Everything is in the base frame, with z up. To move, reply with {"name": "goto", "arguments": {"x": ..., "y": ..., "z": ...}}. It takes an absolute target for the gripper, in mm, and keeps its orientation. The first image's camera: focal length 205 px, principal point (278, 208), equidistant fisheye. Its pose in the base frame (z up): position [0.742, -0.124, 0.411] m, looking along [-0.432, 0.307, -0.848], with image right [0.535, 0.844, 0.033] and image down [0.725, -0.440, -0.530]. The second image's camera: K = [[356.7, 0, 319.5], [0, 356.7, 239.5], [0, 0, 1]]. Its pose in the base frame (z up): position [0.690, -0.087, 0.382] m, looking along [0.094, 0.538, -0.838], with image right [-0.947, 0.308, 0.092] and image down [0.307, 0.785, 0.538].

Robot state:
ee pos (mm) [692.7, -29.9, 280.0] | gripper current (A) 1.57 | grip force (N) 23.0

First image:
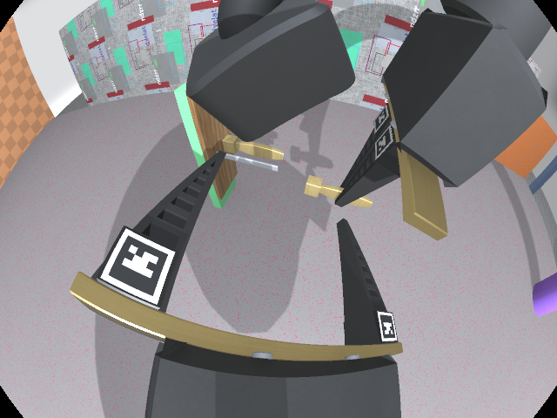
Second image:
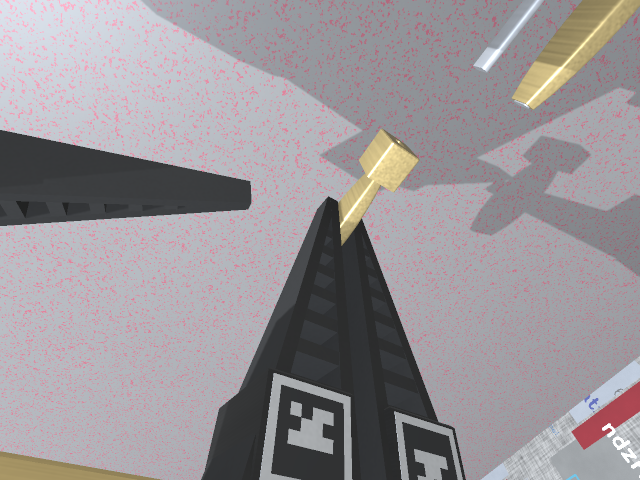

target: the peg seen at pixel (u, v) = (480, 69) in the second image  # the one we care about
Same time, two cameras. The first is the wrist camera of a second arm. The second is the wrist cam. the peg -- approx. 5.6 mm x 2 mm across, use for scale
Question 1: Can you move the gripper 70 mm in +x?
{"name": "goto", "arguments": {"x": 762.7, "y": -29.9, "z": 280.0}}
